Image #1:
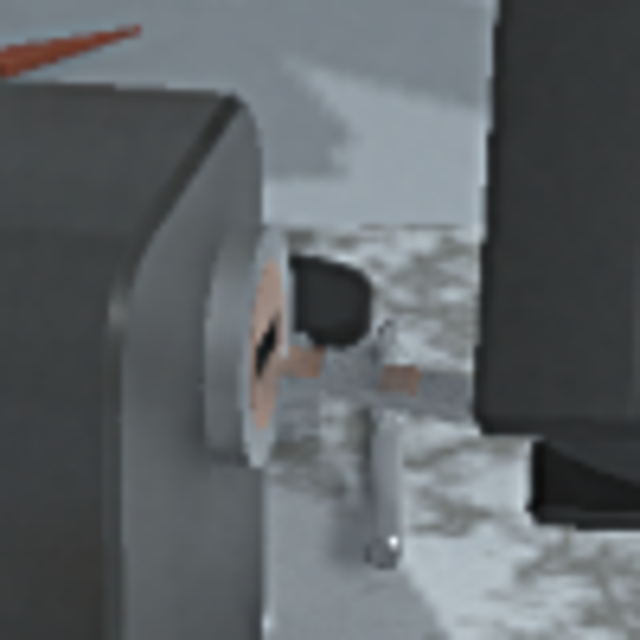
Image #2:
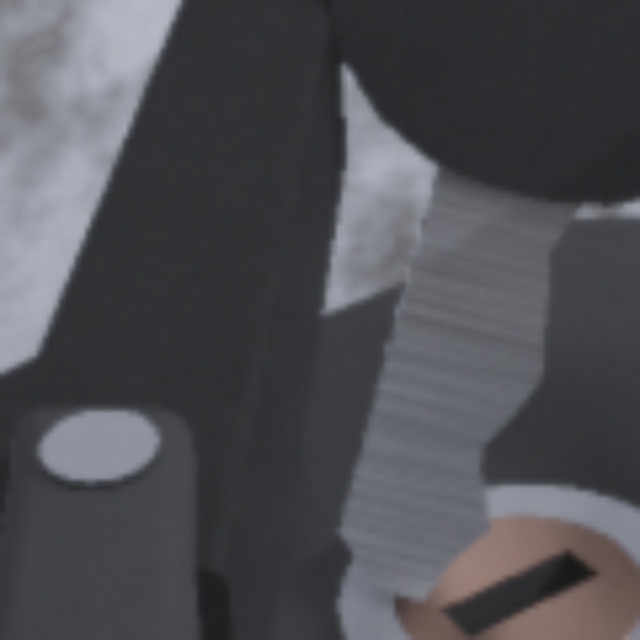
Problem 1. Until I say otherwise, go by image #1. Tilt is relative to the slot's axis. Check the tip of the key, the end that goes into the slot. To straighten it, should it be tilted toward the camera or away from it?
Toward the camera
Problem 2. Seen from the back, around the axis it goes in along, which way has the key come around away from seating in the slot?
Clockwise
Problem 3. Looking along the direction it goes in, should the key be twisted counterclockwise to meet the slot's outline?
Yes.
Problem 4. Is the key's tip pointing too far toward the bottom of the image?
No
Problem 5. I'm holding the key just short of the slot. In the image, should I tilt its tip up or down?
Down
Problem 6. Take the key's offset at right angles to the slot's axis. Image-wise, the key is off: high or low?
Low
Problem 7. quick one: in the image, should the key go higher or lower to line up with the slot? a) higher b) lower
a
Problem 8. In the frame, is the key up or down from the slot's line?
It's down from the line in the frame.
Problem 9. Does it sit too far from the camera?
Yes.
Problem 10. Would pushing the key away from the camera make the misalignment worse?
Yes
